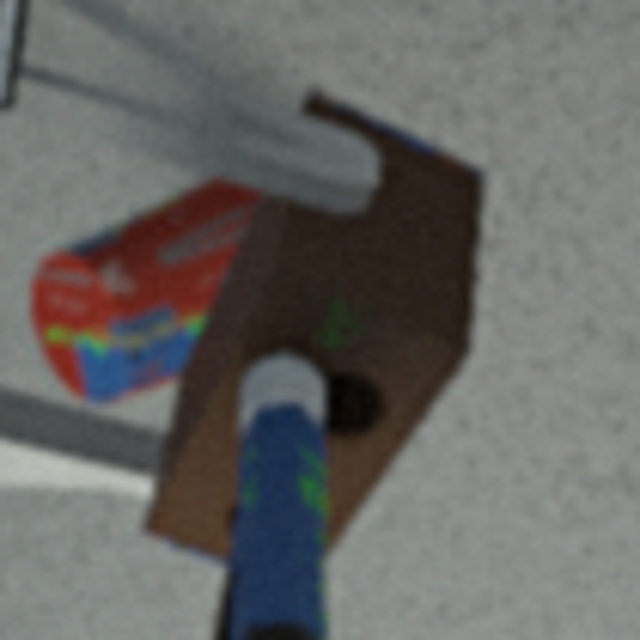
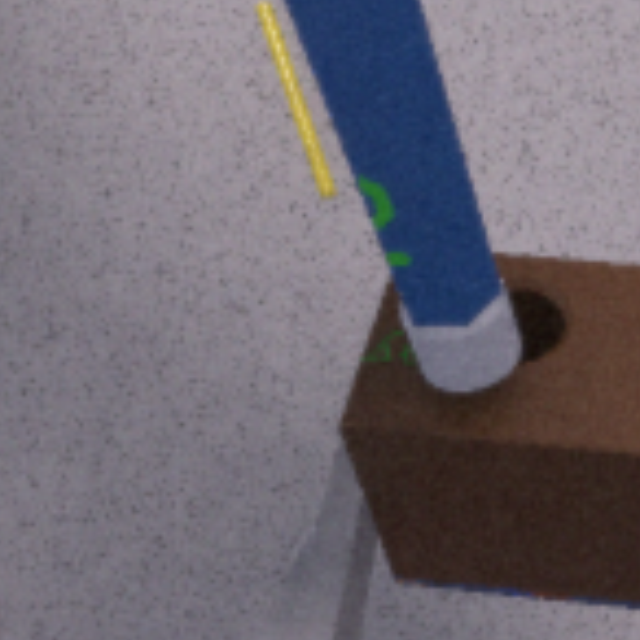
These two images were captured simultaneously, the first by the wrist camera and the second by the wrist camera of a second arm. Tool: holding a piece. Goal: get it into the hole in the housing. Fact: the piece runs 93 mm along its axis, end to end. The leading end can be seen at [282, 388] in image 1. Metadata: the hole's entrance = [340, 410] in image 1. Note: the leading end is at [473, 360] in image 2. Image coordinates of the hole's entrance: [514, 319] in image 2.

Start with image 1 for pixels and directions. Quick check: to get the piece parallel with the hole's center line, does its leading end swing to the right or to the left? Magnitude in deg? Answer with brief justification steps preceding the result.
Leading end at [282, 388]
30 mm back along its center line: [280, 551]
If it were straight, that would be at [249, 572]
The difference has a component of 27.9 px to the right
At about 8.98 px/mm, that's 27.9 / 8.98 = 3.1 mm
Its rear end leans asin(3.1 / 30) = 6° that way, so its leading end points to the left
=> Right, 6 degrees
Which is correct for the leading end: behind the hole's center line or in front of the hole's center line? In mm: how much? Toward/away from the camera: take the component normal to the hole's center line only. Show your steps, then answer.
Image 1: leading end at [282, 388], hole at [340, 410]
Image 2: leading end at [473, 360], hole at [514, 319]
Let g be the gap along the axis, d the offset away from image 1's camera, and s the offset to the right in image 1
s ≈ -7.7 mm
In image 1 it looks -1.6 mm out along the axis: 0.67 g + 0.74 d + 0.02 s = -1.6
In image 2 it looks -4.5 mm across the axis (right is positive): 1.0 d - 0.06 s = -4.5
Solving: g = 3.3 mm, d = -5.0 mm
=> In front, 5.0 mm
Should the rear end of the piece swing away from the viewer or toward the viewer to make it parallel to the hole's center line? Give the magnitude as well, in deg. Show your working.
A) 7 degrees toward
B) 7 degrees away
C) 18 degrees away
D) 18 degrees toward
Leading end at [282, 388]
30 mm back along its center line: [280, 551]
If it were straight, that would be at [249, 572]
The difference has a component of 22.4 px toward the viewer
At about 6.02 px/mm, that's 22.4 / 6.02 = 3.7 mm
Its rear end leans asin(3.7 / 30) = 7° that way, so its leading end points away from the viewer
=> B
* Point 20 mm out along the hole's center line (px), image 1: [323, 525]
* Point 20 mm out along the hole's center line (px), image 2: [502, 179]
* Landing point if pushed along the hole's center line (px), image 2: [476, 380]
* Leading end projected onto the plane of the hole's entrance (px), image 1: [286, 369]
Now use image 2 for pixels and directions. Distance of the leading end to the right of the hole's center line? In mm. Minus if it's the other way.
-4.8
